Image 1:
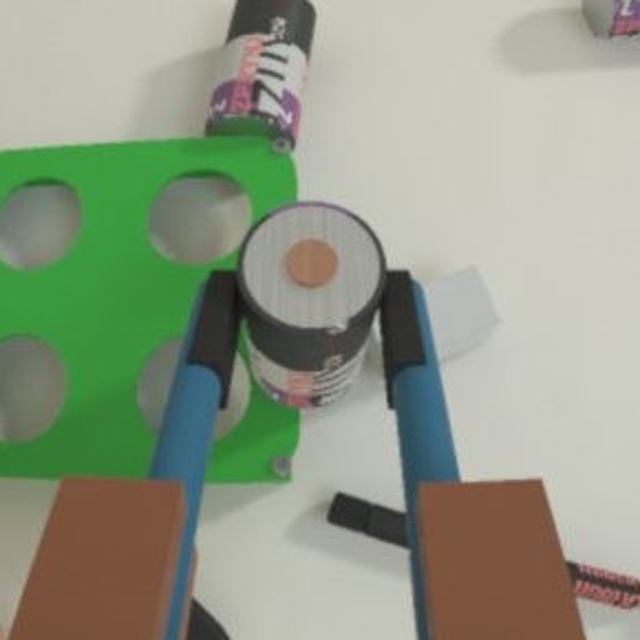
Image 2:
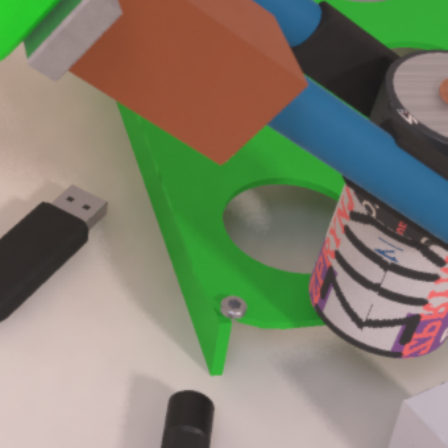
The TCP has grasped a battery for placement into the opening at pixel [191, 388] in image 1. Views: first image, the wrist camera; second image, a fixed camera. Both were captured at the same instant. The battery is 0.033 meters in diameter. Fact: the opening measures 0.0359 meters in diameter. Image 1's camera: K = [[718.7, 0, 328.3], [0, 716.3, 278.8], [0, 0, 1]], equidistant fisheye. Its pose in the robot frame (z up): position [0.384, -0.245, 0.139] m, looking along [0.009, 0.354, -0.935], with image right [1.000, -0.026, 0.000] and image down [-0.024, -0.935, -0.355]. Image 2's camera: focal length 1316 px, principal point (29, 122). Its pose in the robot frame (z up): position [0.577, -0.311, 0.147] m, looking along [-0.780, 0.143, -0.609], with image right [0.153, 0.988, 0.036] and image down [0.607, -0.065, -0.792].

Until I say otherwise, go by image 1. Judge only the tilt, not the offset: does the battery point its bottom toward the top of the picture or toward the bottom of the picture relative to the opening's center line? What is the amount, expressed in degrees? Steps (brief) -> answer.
Bottom at (305, 355)
50 mm back along its center line: (310, 285)
If it were straight, that would be at (298, 300)
The difference has a component of 15.3 px toward the top of the picture
At about 4.07 px/mm, that's 15.3 / 4.07 = 3.8 mm
Its top leans asin(3.8 / 50) = 4° that way, so its bottom points toward the bottom of the picture
Final answer: down, 4°
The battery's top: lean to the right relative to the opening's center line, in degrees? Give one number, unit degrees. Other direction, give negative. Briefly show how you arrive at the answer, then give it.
Bottom at (305, 355)
50 mm back along its center line: (310, 285)
If it were straight, that would be at (298, 300)
The difference has a component of 11.7 px to the right
At about 4.34 px/mm, that's 11.7 / 4.34 = 2.7 mm
Its top leans asin(2.7 / 50) = 3° that way, so its bottom points to the left
Final answer: +3
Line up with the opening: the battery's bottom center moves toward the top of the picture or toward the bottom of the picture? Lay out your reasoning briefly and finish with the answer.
Bottom at (305, 355), opening at (191, 388)
Gap along the axis ≈ 5.8 mm
Pushed straight in, it lands at (305, 360)
Its miss has a component of 29.3 px toward the top of the picture
Scale that way ≈ 3.2 px/mm
Offset = 29.3 / 3.2 = 9.2 mm
Final answer: down
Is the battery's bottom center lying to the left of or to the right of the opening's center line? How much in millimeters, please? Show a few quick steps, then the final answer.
Bottom at (305, 355), opening at (191, 388)
Gap along the axis ≈ 5.8 mm
Pushed straight in, it lands at (305, 360)
Its miss has a component of 113.5 px to the right
Scale that way ≈ 3.28 px/mm
Offset = 113.5 / 3.28 = 34.6 mm
Final answer: right, 34.6 mm
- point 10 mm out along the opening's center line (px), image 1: (185, 381)
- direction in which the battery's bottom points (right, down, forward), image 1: [-0.05, 0.42, 0.90]
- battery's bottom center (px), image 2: (379, 303)
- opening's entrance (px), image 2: (293, 223)
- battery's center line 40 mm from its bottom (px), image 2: (434, 175)
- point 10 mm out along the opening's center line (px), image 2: (300, 193)
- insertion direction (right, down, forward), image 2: [-0.04, 0.79, 0.61]
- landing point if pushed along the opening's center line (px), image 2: (374, 321)
